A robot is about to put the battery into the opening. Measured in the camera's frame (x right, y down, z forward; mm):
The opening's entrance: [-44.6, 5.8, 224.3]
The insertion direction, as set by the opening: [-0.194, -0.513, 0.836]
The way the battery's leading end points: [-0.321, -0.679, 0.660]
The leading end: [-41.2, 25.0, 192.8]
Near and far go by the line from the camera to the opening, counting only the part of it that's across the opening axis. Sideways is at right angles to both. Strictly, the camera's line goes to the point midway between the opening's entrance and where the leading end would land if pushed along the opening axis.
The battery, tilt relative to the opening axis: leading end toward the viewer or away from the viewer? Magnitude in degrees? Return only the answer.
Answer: 13° toward

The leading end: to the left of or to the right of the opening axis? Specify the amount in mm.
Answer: 3.8 mm left

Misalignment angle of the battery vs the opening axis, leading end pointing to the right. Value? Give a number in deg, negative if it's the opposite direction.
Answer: -9
